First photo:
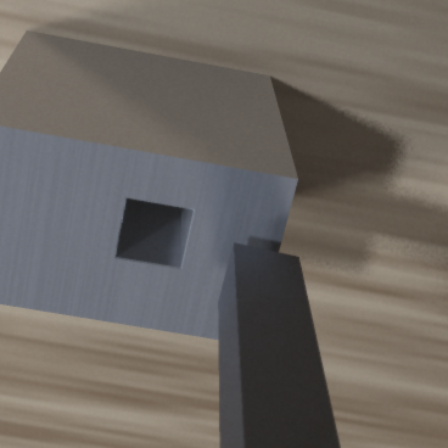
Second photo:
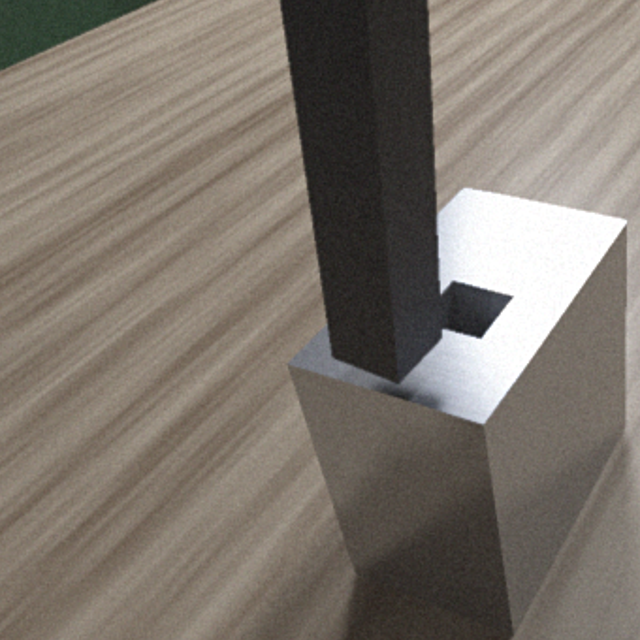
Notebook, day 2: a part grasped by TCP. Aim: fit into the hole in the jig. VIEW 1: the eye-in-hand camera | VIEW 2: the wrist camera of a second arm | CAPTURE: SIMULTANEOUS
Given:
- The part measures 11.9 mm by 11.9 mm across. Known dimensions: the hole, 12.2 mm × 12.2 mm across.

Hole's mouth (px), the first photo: (154, 234)
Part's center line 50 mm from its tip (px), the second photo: (358, 25)
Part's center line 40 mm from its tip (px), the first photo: (272, 415)
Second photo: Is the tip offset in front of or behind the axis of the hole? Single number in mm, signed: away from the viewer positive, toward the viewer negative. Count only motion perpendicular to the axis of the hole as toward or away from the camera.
-14
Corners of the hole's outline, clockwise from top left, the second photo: (453, 280), (514, 295), (480, 338), (417, 321)
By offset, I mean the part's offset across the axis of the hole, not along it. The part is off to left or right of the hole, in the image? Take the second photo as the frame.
Left
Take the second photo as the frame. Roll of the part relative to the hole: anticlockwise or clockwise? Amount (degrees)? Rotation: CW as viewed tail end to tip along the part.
Clockwise, 1°
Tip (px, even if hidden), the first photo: (258, 278)
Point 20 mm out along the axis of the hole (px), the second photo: (452, 208)
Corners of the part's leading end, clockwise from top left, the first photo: (235, 243), (296, 257), (280, 312), (220, 299)
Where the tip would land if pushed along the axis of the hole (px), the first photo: (255, 261)
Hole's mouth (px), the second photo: (466, 308)
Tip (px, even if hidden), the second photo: (388, 350)
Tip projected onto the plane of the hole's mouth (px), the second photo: (394, 377)
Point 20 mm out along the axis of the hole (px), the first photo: (149, 295)
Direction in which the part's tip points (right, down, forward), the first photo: [0.03, -0.26, 0.96]
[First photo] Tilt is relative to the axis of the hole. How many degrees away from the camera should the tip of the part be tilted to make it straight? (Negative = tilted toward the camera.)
-5°
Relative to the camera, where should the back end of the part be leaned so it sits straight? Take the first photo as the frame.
Away from the camera
